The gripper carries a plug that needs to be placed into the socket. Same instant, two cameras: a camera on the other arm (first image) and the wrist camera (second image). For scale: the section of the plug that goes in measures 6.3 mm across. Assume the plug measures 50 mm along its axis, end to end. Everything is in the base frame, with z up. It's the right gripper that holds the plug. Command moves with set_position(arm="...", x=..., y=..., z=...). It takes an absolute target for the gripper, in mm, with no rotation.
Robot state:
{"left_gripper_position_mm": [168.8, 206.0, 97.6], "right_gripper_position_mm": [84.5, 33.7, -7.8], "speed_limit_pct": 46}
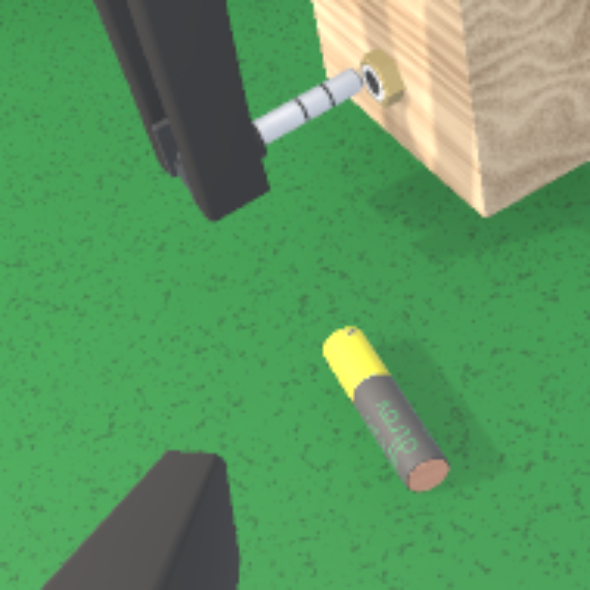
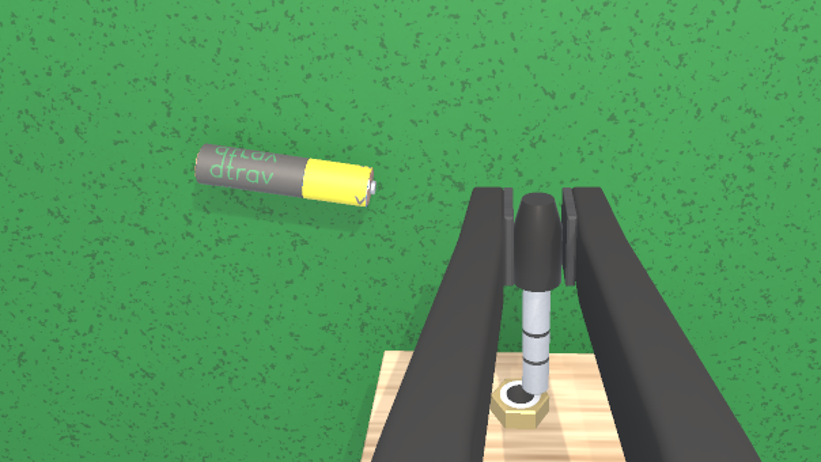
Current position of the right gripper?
[84.5, 33.7, -7.8]

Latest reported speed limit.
46%
